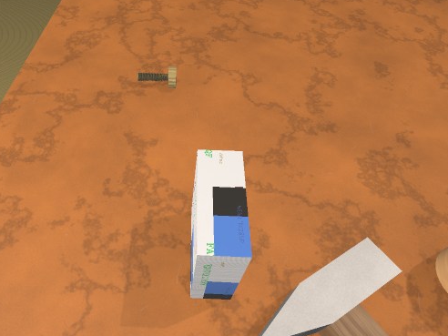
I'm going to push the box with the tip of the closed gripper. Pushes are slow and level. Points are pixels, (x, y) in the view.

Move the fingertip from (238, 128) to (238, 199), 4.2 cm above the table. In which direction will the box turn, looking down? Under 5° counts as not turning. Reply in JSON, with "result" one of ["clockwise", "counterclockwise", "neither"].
{"result": "clockwise"}
